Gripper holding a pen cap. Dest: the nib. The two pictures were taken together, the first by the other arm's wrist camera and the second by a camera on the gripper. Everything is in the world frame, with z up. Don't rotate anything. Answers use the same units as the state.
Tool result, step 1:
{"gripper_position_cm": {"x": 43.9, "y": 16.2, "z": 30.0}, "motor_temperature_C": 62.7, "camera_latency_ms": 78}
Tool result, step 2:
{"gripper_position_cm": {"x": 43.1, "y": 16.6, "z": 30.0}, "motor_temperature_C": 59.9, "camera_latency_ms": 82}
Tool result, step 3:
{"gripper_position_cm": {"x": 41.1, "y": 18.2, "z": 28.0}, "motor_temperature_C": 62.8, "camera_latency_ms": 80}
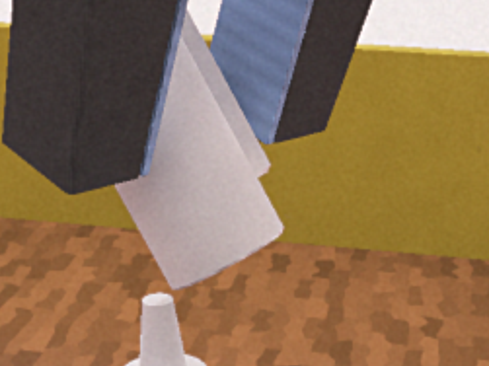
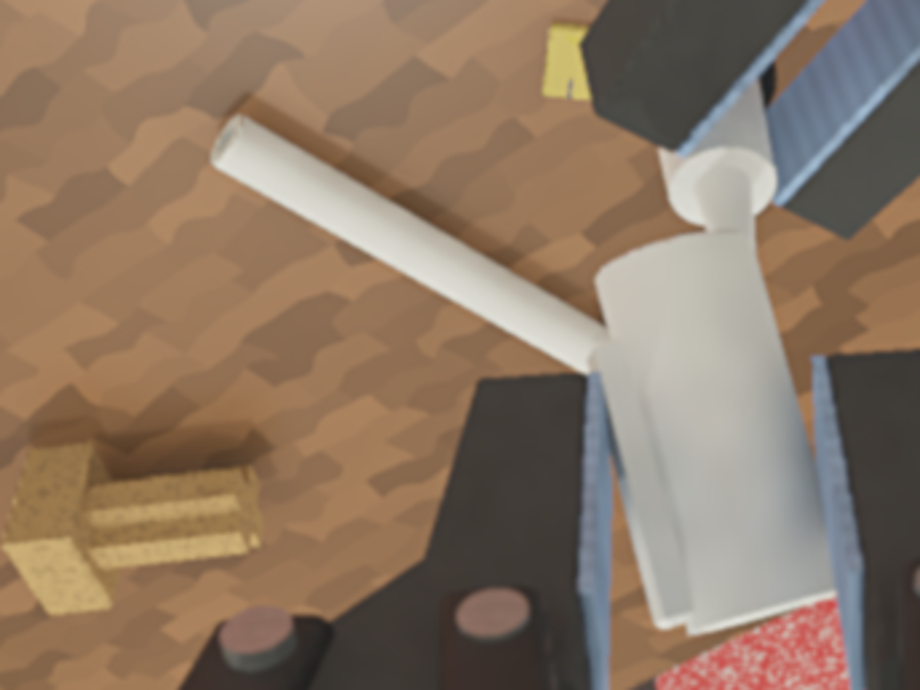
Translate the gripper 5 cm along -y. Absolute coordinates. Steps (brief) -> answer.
Now at {"x": 41.1, "y": 18.2, "z": 28.0}
Move by {"x": 0.0, "y": -5.0, "z": 0.0}
x: 41.1 + 0.0 = 41.1
y: 18.2 - 5.0 = 13.2
z: 28.0 + 0.0 = 28.0
=> {"x": 41.1, "y": 13.2, "z": 28.0}
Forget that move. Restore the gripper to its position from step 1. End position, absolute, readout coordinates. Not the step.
{"x": 43.9, "y": 16.2, "z": 30.0}
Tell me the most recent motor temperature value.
62.8 C
